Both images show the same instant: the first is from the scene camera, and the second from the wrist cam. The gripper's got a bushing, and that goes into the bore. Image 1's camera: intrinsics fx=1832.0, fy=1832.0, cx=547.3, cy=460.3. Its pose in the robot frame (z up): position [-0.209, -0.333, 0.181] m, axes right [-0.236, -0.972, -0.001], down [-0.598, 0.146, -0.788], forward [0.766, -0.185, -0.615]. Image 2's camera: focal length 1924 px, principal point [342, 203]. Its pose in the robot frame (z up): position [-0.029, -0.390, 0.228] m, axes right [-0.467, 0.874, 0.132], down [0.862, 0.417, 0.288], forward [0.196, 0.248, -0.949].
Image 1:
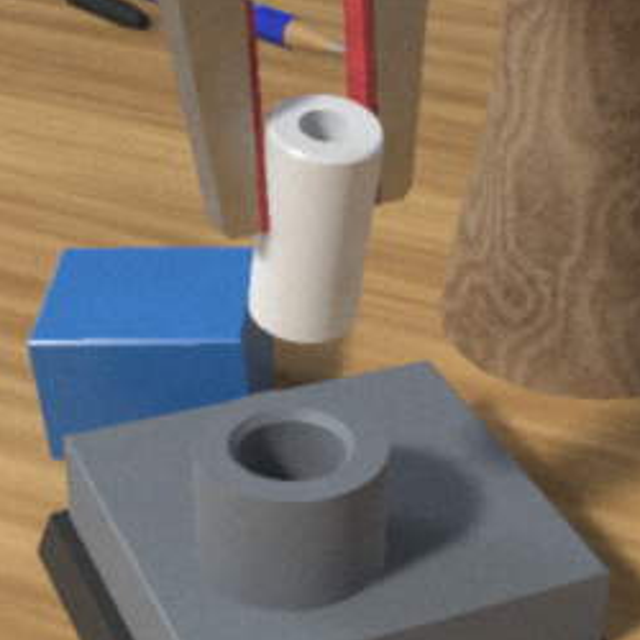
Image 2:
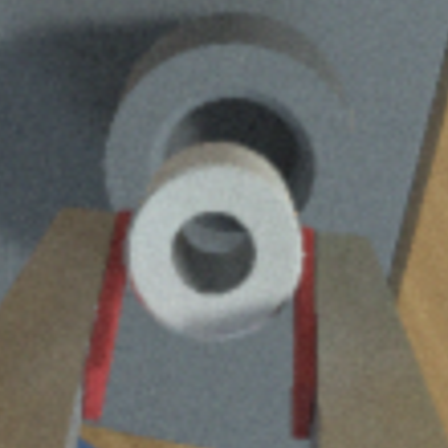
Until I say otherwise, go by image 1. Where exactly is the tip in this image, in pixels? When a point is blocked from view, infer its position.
[303, 307]
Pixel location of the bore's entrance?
[291, 443]
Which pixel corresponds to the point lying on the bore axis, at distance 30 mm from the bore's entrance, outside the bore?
[292, 273]
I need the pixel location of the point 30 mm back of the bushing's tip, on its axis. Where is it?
[324, 136]
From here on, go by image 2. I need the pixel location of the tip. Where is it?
[216, 217]
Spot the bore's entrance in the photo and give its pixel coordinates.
[232, 168]
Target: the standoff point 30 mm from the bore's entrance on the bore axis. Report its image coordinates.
[227, 242]
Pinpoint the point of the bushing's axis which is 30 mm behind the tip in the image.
[213, 251]
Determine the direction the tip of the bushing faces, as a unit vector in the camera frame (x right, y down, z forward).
[-0.06, -0.09, 0.99]
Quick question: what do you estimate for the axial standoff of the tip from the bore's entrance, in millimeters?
24 mm
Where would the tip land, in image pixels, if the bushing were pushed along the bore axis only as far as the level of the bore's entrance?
[222, 160]
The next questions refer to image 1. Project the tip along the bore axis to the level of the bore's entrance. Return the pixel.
[302, 444]
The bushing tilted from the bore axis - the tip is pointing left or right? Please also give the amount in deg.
Left, 5°
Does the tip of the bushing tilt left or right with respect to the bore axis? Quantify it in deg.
Left, 5°
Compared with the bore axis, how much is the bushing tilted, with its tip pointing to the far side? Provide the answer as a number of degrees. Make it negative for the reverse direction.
9
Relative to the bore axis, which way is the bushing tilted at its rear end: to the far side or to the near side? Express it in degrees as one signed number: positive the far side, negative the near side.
-9
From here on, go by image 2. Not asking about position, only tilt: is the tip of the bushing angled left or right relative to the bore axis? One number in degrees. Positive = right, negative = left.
-1
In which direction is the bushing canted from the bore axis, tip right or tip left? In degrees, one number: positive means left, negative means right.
1
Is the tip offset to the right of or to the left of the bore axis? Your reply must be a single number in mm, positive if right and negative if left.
-1
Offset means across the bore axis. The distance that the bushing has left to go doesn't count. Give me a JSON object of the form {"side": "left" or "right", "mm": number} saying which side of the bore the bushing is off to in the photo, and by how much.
{"side": "left", "mm": 1}
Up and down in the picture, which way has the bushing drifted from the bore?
Up
